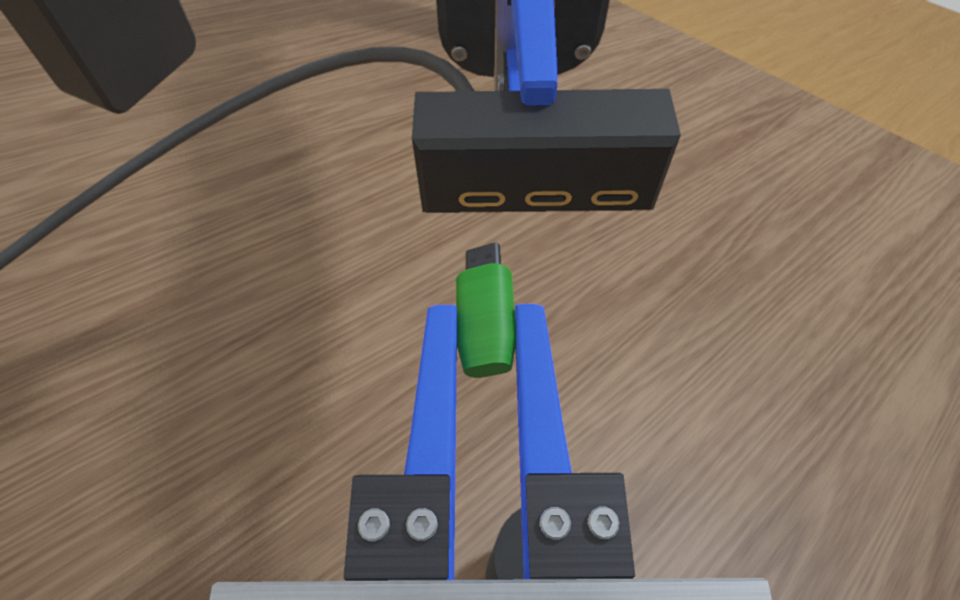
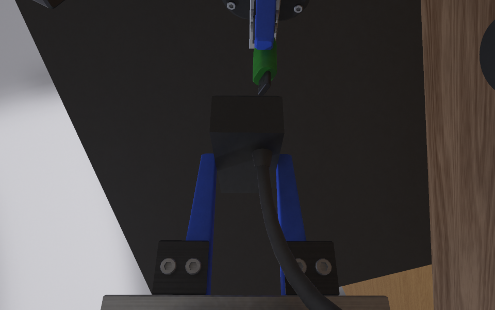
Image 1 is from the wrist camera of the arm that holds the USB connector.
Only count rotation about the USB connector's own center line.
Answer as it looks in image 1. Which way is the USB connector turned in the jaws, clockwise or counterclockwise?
counterclockwise

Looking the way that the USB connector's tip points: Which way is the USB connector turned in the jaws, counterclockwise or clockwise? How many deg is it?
counterclockwise, 23°

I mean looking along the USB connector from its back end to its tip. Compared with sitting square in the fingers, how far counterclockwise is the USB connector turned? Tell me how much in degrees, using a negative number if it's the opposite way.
23

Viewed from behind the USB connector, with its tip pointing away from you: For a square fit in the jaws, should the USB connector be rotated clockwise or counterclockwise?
clockwise
